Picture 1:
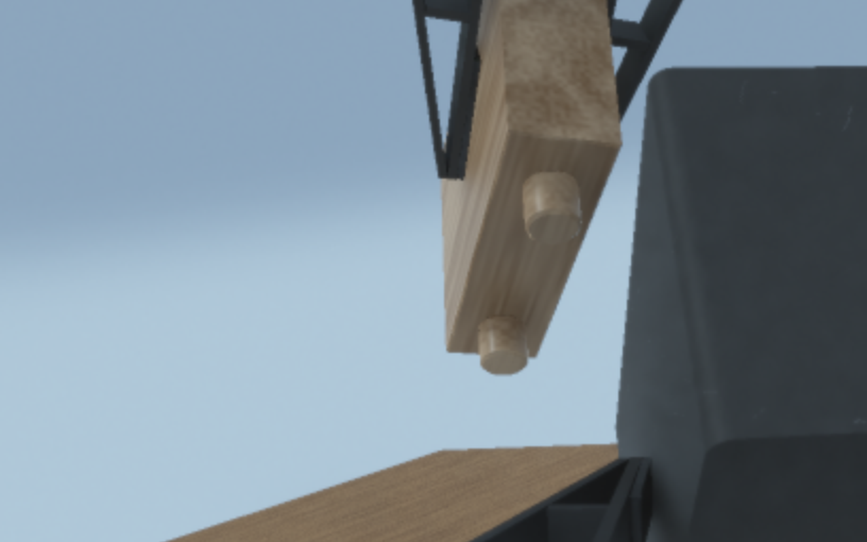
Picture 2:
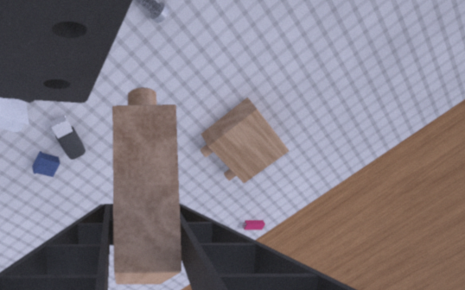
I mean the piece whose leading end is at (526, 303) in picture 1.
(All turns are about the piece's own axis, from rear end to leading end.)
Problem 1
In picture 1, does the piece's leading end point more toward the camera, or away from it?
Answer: toward
